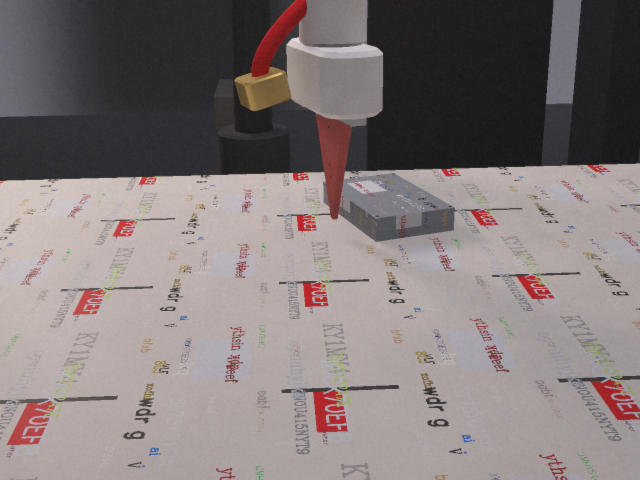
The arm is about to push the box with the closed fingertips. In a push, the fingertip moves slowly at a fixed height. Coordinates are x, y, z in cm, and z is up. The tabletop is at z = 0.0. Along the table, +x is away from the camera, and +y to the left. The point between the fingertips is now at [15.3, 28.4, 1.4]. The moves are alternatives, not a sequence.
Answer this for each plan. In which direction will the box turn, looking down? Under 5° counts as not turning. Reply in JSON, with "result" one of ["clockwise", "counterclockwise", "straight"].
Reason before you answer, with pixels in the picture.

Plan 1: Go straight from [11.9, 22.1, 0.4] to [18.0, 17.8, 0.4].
Center of mass: [385, 204]
Path: [407, 241] to [448, 218]
Looking along the push, its line passes 5.9 cm right of the center of mass.
Pushing on the right turns it counterclockwise.
Answer: {"result": "counterclockwise"}

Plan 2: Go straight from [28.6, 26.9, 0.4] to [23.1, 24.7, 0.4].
Center of mass: [385, 204]
Path: [346, 186] to [370, 202]
Looking along the push, its line passes 0.1 cm right of the center of mass.
That leaves almost no lever to turn it.
Answer: {"result": "straight"}

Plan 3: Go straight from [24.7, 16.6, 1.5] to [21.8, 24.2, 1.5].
Center of mass: [385, 204]
Path: [451, 185] to [376, 195]
Looking along the push, its line passes 1.7 cm right of the center of mass.
Pushing on the right turns it counterclockwise.
Answer: {"result": "counterclockwise"}

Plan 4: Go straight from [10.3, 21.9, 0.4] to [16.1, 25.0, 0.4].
Center of mass: [385, 204]
Path: [412, 248] to [371, 225]
Looking along the push, its line passes 3.3 cm left of the center of mass.
Pushing on the left turns it clockwise.
Answer: {"result": "clockwise"}

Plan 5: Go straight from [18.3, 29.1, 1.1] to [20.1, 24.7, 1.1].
Center of mass: [385, 204]
Path: [325, 211] to [372, 205]
Looking along the push, its line passes 0.2 cm left of the center of mass.
That leaves almost no lever to turn it.
Answer: {"result": "straight"}

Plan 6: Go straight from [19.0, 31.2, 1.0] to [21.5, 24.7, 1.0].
Center of mass: [385, 204]
Path: [303, 210] to [371, 201]
Looking along the push, its line passes 1.6 cm left of the center of mass.
Pushing on the left turns it clockwise.
Answer: {"result": "clockwise"}

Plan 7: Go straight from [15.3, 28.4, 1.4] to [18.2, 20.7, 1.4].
Center of mass: [385, 204]
Path: [334, 218] to [416, 207]
Looking along the push, its line passes 2.9 cm right of the center of mass.
Pushing on the right turns it counterclockwise.
Answer: {"result": "counterclockwise"}

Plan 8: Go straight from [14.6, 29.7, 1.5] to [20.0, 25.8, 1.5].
Center of mass: [385, 204]
Path: [319, 220] to [360, 201]
Looking along the push, its line passes 1.8 cm left of the center of mass.
Pushing on the left turns it clockwise.
Answer: {"result": "clockwise"}
